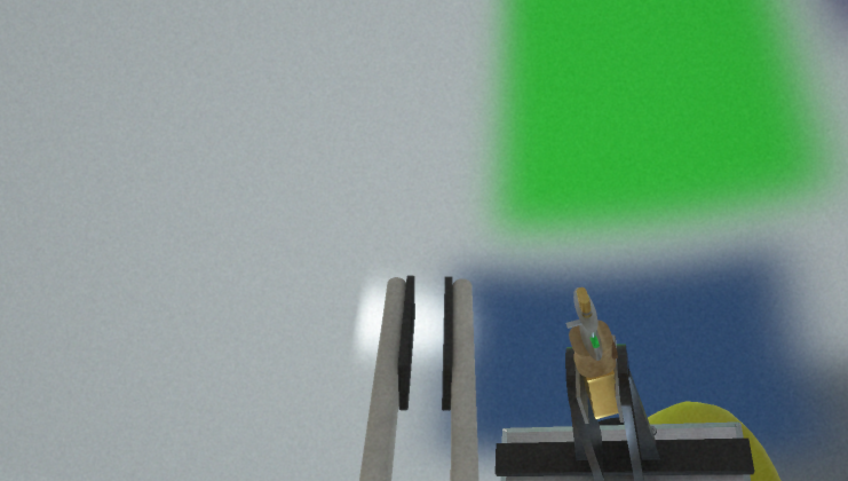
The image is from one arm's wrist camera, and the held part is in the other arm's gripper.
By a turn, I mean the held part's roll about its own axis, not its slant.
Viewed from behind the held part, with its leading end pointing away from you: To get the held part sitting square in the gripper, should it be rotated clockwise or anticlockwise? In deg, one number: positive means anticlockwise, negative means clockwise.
14

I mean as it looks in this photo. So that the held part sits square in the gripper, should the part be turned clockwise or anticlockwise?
clockwise

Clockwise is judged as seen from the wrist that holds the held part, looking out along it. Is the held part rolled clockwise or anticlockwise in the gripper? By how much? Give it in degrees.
clockwise, 14°

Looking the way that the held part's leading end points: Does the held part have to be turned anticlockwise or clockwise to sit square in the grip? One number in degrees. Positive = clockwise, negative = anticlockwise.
-14
